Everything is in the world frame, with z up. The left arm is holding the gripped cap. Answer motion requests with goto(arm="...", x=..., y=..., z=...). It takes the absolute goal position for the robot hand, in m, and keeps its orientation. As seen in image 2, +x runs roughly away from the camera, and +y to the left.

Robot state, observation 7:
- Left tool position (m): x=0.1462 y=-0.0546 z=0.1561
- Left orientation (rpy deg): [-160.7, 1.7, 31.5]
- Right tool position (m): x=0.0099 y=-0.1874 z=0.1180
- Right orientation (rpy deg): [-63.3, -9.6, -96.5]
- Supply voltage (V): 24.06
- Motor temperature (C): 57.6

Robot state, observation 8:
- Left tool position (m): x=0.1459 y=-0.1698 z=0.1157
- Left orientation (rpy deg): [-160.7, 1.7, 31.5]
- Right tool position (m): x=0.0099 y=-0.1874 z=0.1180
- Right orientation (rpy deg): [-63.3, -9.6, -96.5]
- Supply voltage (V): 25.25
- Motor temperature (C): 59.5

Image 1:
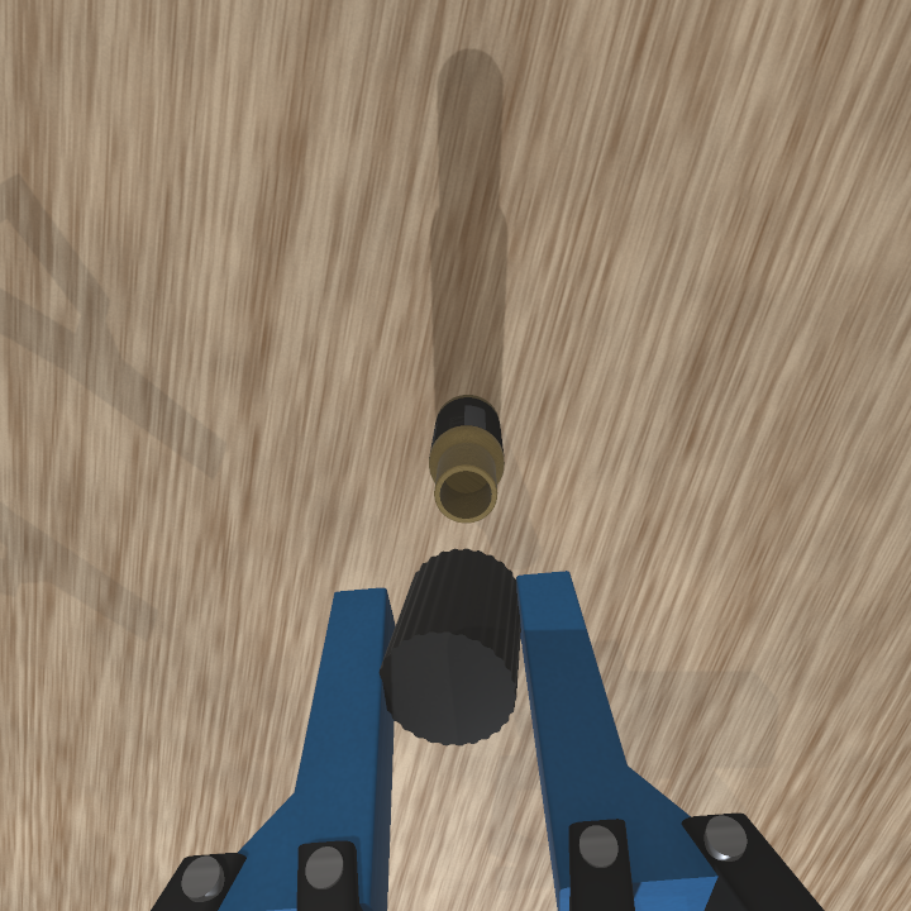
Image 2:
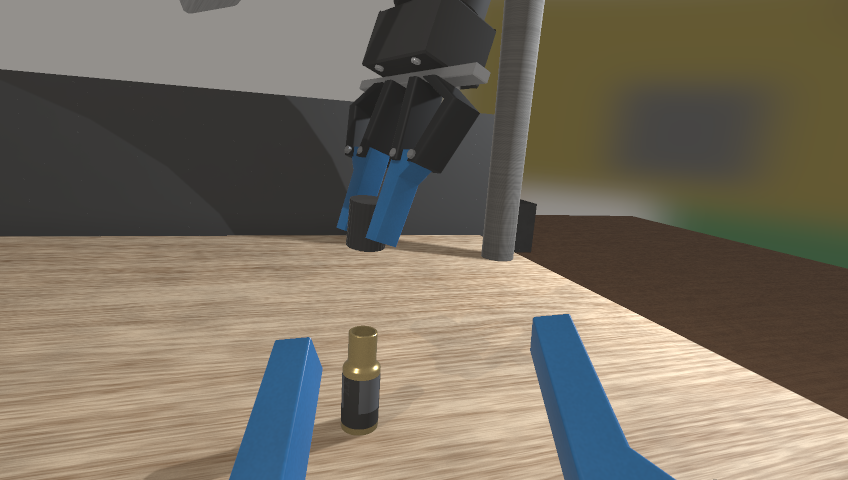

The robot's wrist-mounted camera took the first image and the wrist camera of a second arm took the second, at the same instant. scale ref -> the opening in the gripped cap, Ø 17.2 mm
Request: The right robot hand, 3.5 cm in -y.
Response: goto(arm="right", x=0.0099, y=-0.2224, z=0.1180)
